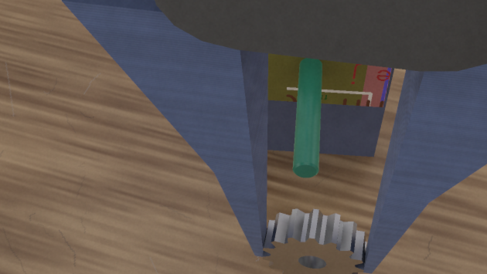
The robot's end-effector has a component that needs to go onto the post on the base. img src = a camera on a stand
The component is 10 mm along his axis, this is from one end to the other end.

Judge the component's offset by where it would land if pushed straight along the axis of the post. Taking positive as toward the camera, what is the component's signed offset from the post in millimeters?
-10 mm
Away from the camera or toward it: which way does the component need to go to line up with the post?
toward
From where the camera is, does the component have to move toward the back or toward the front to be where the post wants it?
front
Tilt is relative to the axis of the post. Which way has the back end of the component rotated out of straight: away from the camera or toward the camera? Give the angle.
Away from the camera, 3°
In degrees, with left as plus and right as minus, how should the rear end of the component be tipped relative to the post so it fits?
-6°
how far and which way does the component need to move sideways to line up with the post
4 mm left
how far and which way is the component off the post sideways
4 mm right
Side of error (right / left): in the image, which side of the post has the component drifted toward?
Right
